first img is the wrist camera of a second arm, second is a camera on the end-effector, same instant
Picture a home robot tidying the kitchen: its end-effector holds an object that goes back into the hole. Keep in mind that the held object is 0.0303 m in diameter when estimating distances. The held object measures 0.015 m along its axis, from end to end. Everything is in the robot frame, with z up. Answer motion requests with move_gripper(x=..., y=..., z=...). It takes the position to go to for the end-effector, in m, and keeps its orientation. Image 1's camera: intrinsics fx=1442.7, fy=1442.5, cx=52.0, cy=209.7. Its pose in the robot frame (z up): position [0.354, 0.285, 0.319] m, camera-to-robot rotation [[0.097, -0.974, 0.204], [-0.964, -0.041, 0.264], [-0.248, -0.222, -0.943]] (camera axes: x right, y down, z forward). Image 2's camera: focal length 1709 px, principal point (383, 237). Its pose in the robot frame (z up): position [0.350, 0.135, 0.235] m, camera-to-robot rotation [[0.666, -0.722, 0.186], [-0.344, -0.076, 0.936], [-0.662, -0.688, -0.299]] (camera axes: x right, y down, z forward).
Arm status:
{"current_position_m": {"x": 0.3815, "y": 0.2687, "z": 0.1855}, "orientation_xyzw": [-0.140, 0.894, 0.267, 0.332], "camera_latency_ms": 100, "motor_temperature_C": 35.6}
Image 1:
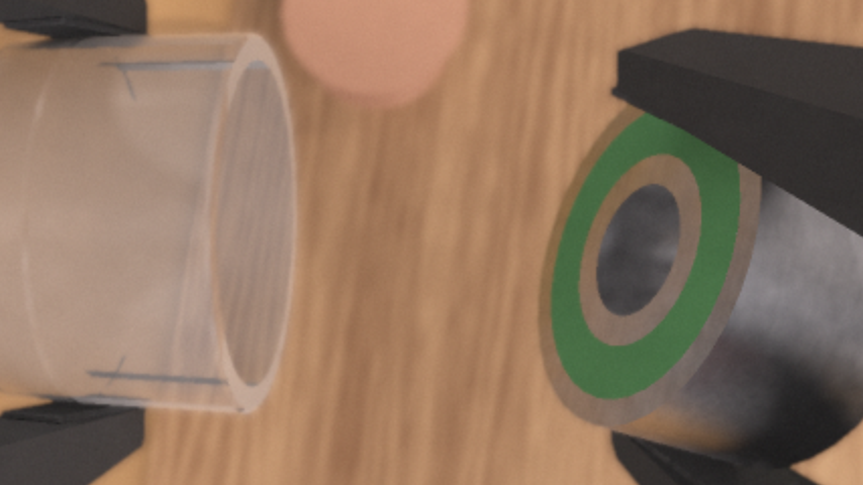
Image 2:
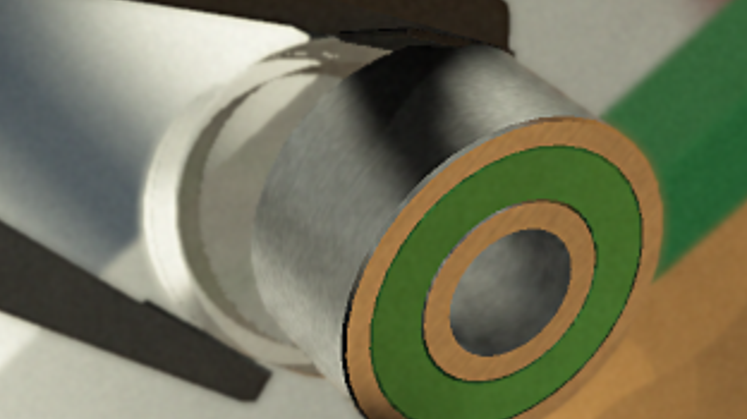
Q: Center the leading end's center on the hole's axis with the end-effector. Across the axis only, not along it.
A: move_gripper(x=0.3835, y=0.2685, z=0.1837)
